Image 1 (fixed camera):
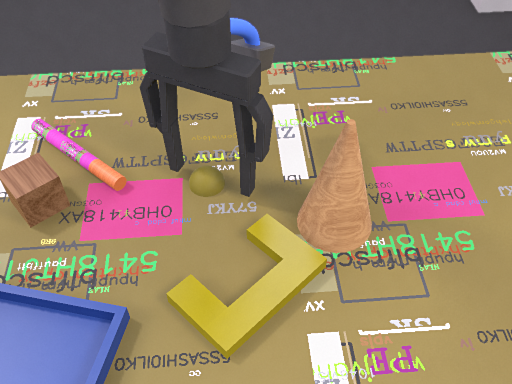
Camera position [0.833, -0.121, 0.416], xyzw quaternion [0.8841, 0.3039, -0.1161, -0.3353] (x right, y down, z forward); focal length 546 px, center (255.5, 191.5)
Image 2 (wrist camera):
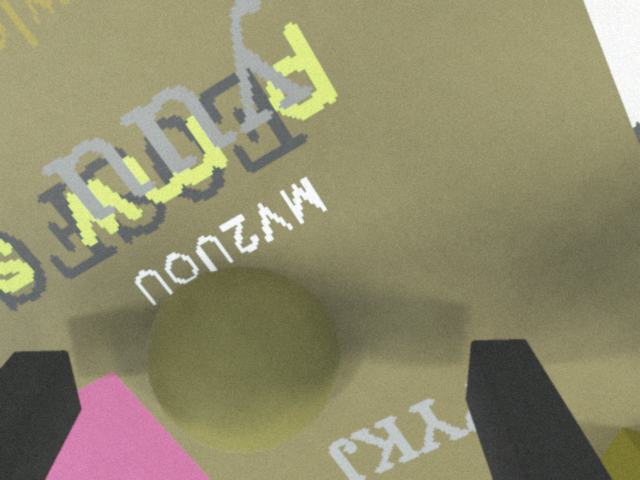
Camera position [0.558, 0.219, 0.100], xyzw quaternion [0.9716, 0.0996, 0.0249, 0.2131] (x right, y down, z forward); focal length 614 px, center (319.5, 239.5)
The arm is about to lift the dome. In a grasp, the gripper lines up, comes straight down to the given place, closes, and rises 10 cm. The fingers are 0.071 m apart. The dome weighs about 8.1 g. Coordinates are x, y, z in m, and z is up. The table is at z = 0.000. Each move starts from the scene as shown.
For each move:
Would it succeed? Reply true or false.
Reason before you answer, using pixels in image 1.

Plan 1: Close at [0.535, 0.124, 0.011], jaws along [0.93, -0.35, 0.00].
Open fingertips: [158, 157] and [188, 201]
Their height above the table: 0.011 m
Way in: clear.
Between the pads: nothing. They close 0.009 m to the side of it.
Answer: false

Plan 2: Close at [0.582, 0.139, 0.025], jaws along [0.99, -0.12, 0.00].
Open fingertips: [193, 163] and [242, 201]
Their height above the table: 0.025 m
Way in: clear.
Between the pads: nothing. They close 0.007 m short of it.
Answer: false
